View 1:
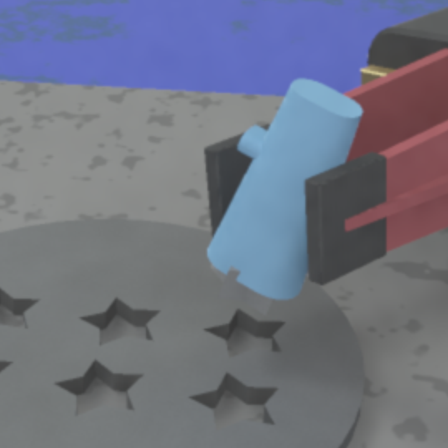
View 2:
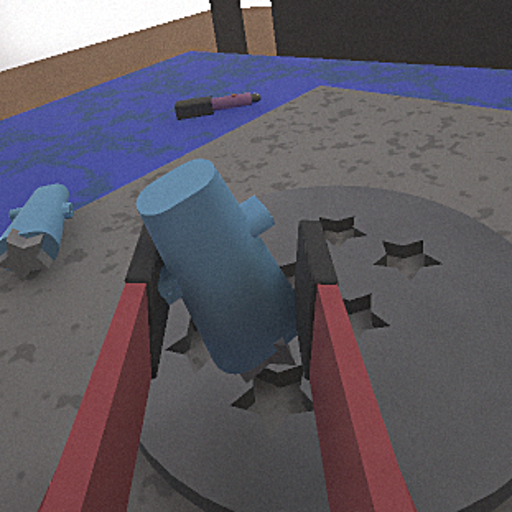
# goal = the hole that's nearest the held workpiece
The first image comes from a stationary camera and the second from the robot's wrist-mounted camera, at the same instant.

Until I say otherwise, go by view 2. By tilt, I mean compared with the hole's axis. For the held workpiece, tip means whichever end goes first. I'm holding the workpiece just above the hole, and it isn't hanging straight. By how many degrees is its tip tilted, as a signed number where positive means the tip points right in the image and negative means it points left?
13°
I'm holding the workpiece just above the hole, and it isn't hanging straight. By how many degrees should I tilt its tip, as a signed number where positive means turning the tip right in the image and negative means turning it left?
-13°
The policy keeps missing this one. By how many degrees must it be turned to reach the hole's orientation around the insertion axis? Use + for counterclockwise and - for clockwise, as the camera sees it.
21°
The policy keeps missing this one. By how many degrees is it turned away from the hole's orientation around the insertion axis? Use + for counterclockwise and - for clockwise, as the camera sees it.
-21°
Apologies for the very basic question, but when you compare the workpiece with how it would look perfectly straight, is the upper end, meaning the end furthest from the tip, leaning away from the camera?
No
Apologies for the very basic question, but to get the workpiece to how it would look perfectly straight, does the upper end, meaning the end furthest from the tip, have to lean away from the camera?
Yes
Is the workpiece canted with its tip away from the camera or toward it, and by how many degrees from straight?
Tip away from the camera, 10°
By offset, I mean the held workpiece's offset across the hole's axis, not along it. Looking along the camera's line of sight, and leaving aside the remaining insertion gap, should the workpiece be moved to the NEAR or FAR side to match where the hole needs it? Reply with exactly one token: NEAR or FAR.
NEAR
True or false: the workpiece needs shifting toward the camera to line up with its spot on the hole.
True
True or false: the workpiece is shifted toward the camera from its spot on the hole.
False
